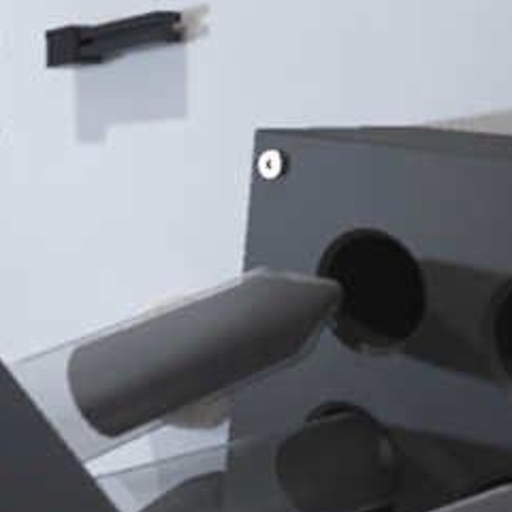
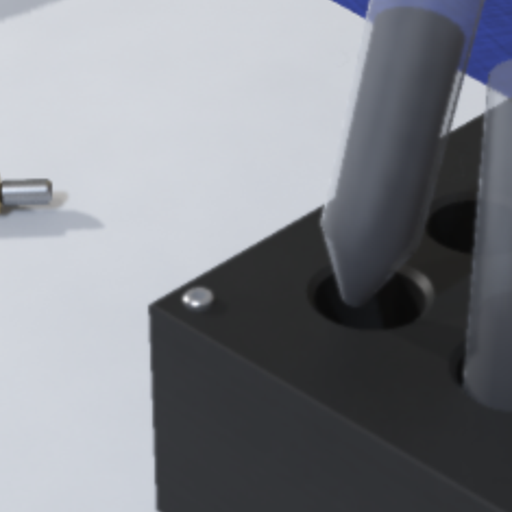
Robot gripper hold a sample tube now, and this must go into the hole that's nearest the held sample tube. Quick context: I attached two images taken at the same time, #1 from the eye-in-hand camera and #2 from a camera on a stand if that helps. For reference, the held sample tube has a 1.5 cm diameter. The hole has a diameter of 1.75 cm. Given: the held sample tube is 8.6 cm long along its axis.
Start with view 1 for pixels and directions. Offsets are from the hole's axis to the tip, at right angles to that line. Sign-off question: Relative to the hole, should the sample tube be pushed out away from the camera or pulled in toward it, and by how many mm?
In toward the camera, 5.0 mm

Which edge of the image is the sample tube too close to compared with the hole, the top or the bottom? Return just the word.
top

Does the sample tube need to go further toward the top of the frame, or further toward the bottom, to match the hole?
Further toward the bottom

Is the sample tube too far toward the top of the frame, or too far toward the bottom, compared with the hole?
Too far toward the top

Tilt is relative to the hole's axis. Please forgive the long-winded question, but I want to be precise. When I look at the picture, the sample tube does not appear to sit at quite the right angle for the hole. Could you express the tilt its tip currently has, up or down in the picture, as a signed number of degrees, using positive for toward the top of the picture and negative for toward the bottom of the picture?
+10°

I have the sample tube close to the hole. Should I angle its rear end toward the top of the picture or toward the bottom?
Top

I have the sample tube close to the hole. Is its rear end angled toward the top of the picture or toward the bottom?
Bottom
